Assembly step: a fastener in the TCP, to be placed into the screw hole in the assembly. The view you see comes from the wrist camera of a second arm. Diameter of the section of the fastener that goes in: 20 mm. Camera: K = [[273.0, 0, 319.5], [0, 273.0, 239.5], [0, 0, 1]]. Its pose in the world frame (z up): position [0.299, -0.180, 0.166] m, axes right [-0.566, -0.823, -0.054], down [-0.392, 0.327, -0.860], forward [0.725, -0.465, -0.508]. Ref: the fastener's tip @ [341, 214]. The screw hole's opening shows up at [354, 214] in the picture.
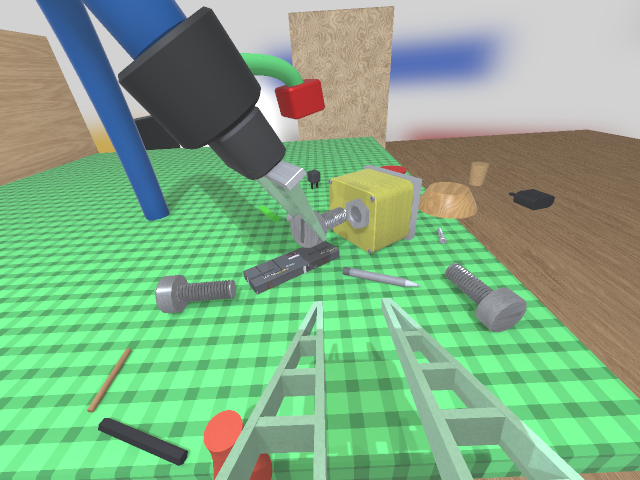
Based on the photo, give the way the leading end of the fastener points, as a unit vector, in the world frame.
[0.30, -0.94, -0.14]
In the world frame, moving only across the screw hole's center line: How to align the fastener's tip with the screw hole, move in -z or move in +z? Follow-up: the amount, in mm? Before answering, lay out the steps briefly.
Move down in the image ≈ 5.7 mm, along [-0.53, 0.00, -0.85]
Move away from the camera ≈ 3.5 mm, along [0.85, 0.00, -0.53]
z: 5.7 × -0.85 + 3.5 × -0.53 = -6.7 mm
Final answer: -z, 6.7 mm
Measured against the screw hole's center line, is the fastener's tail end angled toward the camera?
yes
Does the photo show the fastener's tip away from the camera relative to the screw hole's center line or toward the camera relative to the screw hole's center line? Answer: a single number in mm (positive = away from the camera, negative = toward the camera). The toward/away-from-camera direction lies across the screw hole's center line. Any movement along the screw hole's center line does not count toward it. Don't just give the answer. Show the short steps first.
Leading end at [341, 214], screw hole at [354, 214]
Gap along the axis ≈ 22.1 mm
Pushed straight in, it lands at [355, 209]
Its miss has a component of 1.7 px toward the camera
Scale that way ≈ 0.48 px/mm
Offset = 1.7 / 0.48 = 3.5 mm
Final answer: -3.5
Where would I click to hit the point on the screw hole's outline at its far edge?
[350, 216]
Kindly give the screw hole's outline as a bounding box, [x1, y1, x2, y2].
[349, 206, 360, 222]
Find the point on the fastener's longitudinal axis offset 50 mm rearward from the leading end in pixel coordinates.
[315, 225]
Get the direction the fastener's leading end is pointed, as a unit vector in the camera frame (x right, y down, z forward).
[0.61, -0.30, 0.73]
